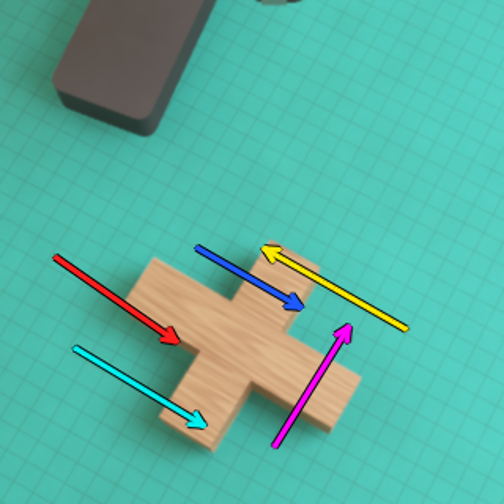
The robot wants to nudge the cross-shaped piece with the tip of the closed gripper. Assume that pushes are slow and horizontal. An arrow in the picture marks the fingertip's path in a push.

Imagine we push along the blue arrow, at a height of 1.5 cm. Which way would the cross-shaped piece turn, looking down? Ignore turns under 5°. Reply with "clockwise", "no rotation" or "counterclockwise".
clockwise
